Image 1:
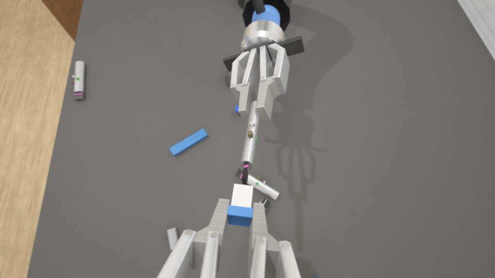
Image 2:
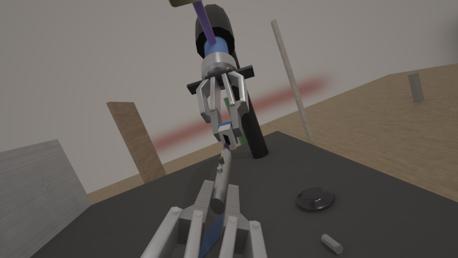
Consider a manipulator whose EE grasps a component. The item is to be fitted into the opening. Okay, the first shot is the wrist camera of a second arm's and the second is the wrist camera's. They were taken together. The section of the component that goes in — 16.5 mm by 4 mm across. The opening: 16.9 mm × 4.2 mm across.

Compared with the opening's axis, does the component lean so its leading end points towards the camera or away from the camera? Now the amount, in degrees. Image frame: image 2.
2° towards

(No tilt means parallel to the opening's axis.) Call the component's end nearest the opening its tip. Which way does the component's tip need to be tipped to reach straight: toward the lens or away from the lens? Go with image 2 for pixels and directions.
Away from the lens, by 2°.

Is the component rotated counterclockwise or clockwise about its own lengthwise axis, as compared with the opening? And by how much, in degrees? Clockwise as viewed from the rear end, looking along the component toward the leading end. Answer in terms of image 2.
5° clockwise

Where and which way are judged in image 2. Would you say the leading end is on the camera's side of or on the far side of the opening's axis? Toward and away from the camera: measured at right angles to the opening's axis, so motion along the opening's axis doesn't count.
Far side

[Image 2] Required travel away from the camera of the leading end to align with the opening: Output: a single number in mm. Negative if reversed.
-4.7
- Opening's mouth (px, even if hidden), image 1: (243, 191)
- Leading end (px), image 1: (244, 181)
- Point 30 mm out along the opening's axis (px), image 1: (247, 159)
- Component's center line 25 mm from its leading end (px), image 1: (248, 157)
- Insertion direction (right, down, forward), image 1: [-0.10, 0.83, -0.55]
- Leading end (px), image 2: (227, 148)
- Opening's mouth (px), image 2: (227, 140)
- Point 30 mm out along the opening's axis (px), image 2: (225, 152)
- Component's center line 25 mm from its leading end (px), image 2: (225, 160)
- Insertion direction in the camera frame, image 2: [0.05, -0.40, 0.92]
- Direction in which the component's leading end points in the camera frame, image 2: [0.08, -0.42, 0.90]
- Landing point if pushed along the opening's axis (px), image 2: (228, 144)
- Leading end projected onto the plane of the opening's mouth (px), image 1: (242, 193)

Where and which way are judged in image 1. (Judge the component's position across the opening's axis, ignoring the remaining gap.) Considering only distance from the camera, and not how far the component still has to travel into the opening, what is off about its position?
It is too far from the camera

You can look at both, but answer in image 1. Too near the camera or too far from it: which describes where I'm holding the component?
Too far from it.
